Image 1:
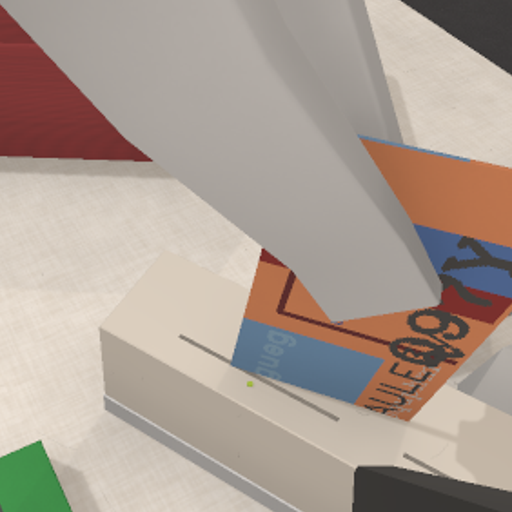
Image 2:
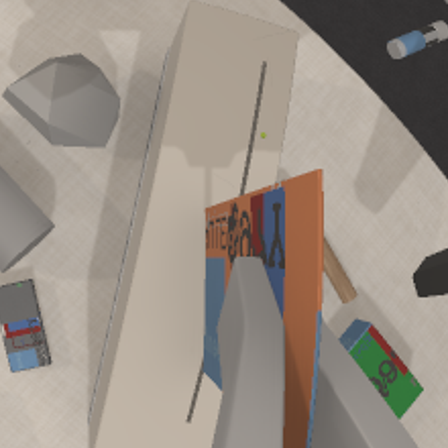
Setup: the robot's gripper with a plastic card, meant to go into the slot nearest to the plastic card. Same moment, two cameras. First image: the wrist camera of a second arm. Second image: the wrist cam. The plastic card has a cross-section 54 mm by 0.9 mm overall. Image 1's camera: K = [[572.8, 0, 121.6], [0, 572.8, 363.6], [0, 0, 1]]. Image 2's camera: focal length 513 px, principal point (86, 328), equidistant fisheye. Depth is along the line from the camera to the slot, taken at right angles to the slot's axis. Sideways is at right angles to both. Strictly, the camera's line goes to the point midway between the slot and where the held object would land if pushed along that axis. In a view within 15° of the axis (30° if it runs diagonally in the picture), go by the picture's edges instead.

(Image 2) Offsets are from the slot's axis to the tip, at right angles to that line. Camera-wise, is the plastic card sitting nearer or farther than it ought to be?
nearer
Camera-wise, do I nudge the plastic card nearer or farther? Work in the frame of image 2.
farther
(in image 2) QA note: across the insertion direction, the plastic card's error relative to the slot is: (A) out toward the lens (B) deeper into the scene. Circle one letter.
A
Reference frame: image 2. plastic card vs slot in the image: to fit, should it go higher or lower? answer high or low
low
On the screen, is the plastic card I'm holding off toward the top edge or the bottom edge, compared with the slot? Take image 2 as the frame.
top
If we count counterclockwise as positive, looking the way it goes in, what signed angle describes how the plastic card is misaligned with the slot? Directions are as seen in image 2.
12°
